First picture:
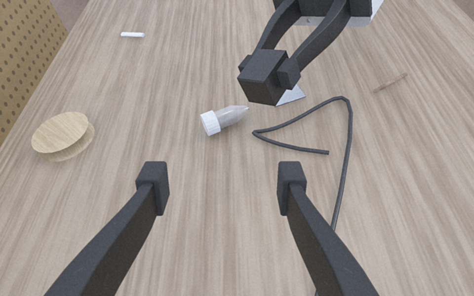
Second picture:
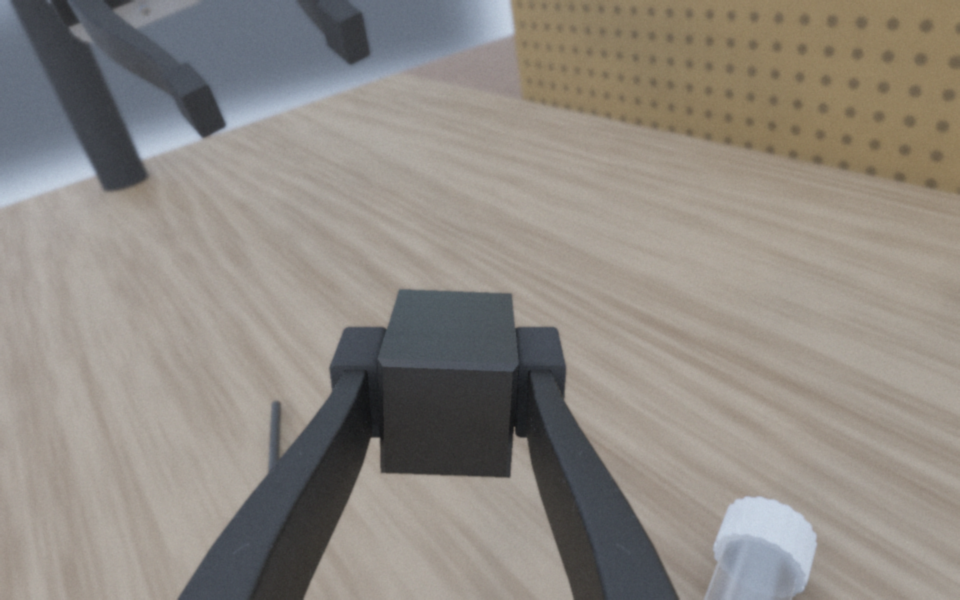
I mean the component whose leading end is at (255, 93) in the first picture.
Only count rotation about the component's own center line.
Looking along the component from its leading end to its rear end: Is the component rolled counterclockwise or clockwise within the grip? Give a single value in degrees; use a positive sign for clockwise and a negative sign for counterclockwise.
-2
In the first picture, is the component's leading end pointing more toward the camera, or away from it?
toward
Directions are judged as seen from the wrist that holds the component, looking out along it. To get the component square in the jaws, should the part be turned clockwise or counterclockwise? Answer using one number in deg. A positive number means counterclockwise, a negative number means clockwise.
2
